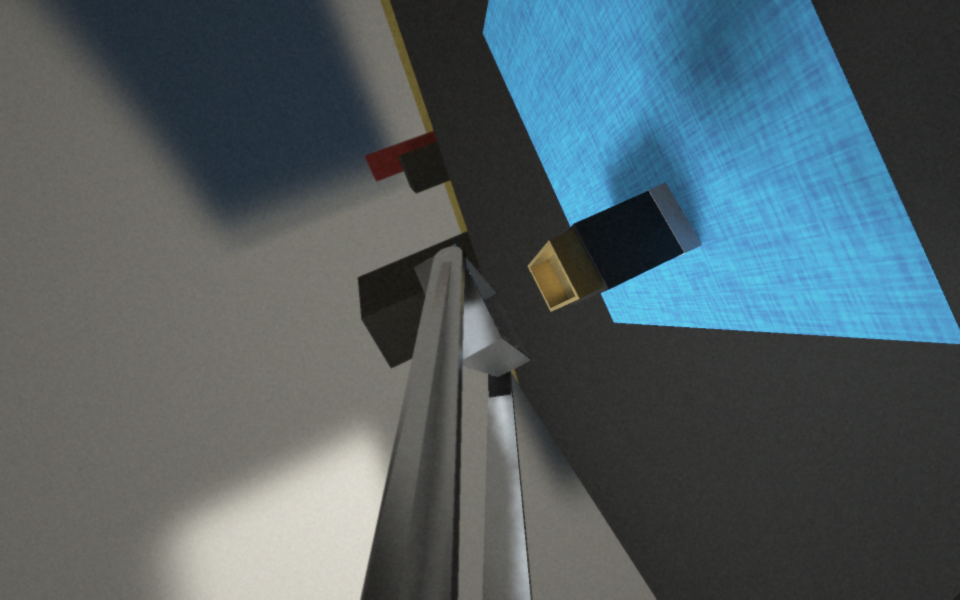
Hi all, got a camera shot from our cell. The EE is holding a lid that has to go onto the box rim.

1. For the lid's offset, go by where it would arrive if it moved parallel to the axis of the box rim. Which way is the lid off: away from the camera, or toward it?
toward
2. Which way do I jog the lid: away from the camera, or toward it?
away
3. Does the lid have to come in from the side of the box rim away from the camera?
No
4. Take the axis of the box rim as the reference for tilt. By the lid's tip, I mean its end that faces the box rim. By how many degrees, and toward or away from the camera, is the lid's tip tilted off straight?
15.1 degrees, toward the camera.
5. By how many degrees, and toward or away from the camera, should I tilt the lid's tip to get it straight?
15.1 degrees, away from the camera.
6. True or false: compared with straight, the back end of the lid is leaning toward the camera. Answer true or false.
false
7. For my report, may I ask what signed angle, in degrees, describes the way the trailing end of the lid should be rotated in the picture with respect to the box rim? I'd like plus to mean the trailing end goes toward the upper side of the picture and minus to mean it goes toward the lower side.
+4.2°
